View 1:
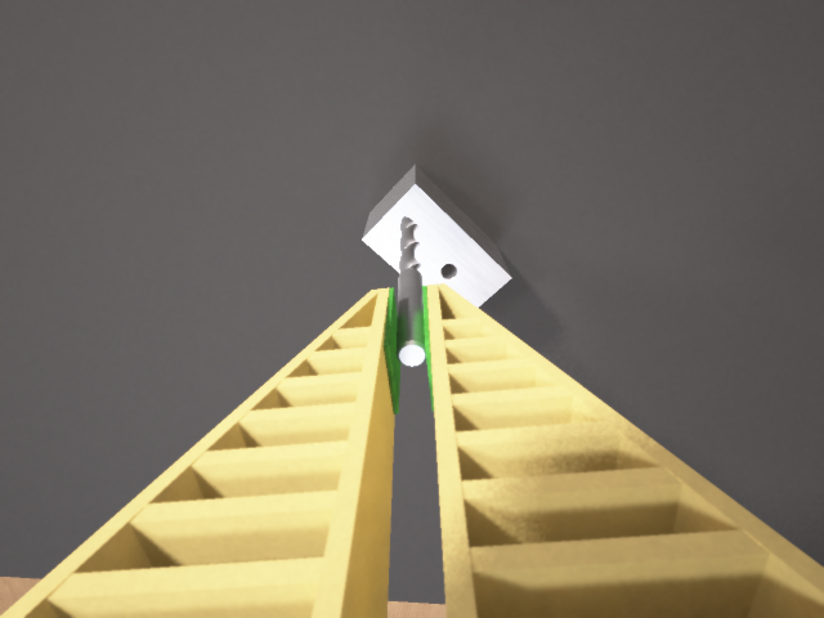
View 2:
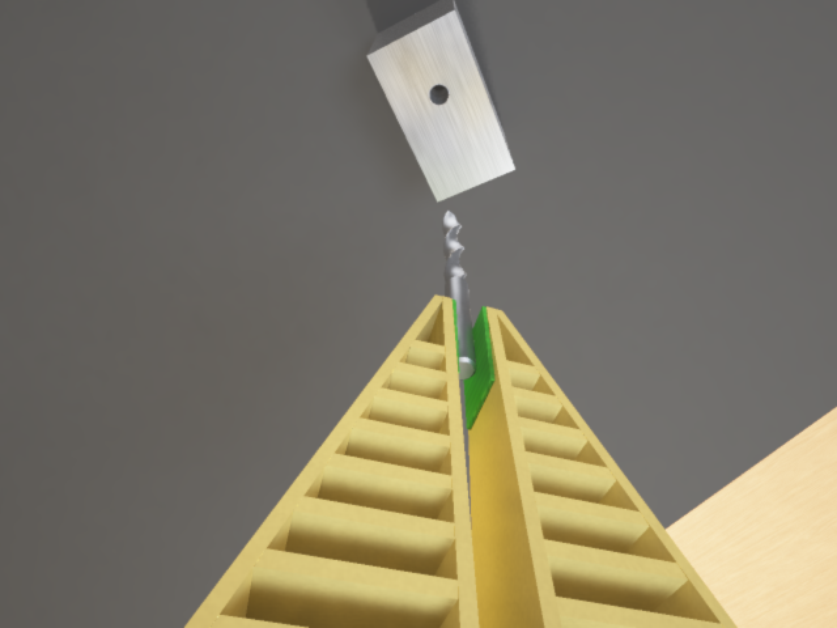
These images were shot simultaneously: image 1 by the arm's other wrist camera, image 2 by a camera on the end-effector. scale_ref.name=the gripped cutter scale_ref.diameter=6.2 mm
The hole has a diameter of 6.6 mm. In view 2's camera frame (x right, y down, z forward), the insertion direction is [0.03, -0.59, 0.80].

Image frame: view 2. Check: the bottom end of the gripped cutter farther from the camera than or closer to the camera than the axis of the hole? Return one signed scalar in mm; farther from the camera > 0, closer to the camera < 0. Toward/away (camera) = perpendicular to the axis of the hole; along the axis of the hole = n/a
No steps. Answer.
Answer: 32.8

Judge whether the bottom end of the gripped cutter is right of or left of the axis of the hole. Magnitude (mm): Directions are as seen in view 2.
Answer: right, 2.7 mm

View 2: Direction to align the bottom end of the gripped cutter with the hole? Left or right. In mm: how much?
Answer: left, 2.7 mm

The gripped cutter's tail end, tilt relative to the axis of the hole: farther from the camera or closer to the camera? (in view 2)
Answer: closer

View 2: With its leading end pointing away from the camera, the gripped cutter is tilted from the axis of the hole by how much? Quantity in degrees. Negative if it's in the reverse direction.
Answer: 3
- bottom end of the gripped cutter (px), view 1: (409, 222)
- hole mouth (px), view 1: (448, 271)
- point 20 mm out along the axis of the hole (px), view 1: (452, 291)
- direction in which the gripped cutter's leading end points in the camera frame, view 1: [-0.01, -0.49, 0.87]
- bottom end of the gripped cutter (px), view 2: (451, 219)
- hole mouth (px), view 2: (439, 95)
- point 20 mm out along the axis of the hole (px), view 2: (439, 112)
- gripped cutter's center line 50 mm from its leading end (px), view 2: (457, 299)
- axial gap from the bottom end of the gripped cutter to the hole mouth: 26.6 mm
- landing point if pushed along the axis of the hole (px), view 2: (450, 186)
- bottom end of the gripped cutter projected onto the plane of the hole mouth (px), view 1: (410, 202)
